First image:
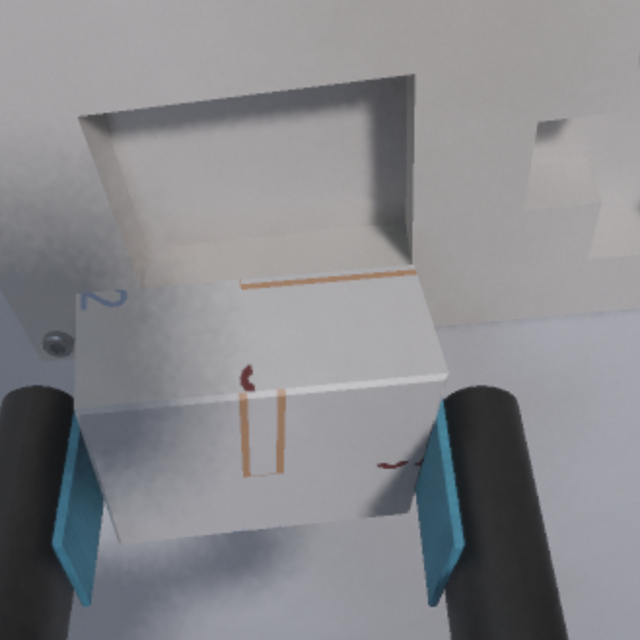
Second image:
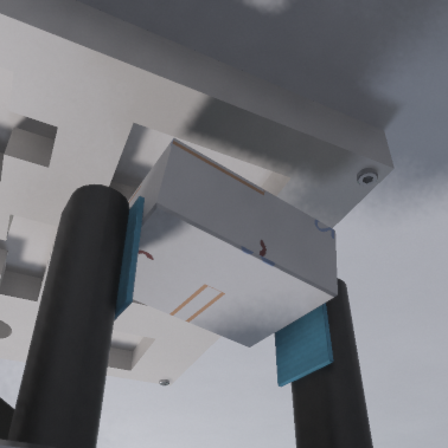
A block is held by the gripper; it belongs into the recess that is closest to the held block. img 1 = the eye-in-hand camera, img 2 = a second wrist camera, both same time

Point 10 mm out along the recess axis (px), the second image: (192, 217)
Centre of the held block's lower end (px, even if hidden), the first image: (249, 358)
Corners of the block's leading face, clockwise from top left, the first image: (81, 293), (408, 265), (381, 410), (119, 435)
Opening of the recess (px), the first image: (260, 198)
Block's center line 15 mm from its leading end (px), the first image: (260, 435)
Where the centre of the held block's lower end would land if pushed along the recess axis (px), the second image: (221, 166)
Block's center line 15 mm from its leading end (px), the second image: (214, 269)
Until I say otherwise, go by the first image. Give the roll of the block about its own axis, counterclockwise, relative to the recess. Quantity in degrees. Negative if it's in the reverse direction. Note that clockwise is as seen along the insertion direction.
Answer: -8
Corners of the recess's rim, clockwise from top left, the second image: (133, 122), (291, 177), (237, 244), (101, 205)
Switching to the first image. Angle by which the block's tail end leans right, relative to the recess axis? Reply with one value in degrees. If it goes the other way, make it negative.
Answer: +7
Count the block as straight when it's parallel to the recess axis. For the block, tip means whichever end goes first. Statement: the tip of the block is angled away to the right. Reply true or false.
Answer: false
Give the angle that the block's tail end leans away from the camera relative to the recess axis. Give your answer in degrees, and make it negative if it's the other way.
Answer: -1
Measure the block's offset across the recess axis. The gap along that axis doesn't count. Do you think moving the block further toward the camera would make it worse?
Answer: No
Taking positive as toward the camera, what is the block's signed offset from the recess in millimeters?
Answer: -13.6 mm
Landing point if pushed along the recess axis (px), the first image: (251, 263)
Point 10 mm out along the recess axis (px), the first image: (260, 242)
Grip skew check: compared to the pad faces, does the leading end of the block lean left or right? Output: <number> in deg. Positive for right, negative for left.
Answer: -7
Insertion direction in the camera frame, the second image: [0.00, -0.83, 0.55]
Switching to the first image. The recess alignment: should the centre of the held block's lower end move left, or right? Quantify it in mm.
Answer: 1.3 mm right
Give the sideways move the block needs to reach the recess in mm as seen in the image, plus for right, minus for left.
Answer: +1.3 mm
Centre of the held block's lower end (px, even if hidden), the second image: (221, 224)
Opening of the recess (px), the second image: (193, 192)
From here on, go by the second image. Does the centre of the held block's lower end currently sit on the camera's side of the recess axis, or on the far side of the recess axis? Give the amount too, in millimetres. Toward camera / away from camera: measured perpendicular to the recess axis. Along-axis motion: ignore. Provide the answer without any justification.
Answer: 10.9 mm to the camera's side
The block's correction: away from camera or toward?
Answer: Away from the camera.
